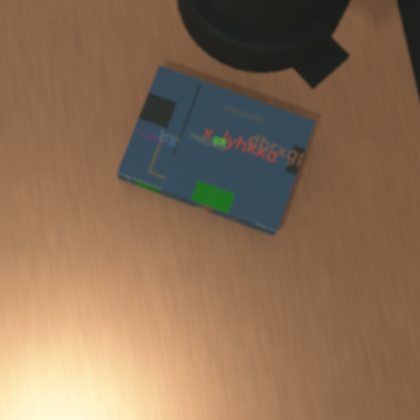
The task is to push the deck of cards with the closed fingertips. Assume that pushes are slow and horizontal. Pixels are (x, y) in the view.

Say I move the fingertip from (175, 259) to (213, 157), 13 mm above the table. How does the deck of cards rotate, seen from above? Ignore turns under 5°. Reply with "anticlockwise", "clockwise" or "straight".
straight
